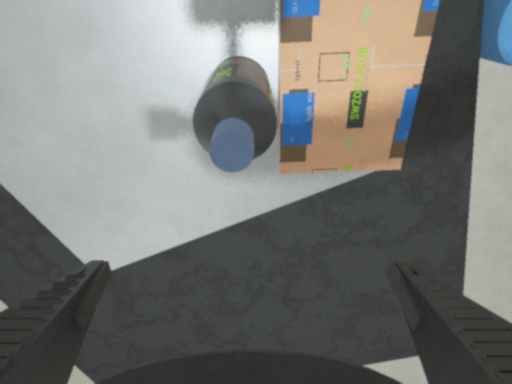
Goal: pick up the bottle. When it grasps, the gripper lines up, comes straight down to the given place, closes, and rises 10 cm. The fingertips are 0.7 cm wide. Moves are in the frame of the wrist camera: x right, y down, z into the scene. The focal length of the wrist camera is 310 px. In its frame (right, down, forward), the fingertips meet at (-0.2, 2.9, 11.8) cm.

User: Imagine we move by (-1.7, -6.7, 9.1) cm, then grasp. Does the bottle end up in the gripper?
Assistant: Yes.

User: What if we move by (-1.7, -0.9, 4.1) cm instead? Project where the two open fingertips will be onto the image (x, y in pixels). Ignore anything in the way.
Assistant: (115, 229) and (320, 230)

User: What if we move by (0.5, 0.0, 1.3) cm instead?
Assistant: (137, 259) and (387, 260)

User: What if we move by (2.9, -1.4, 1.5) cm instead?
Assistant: (194, 224) and (439, 225)

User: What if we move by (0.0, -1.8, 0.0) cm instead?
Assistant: (109, 218) and (386, 220)
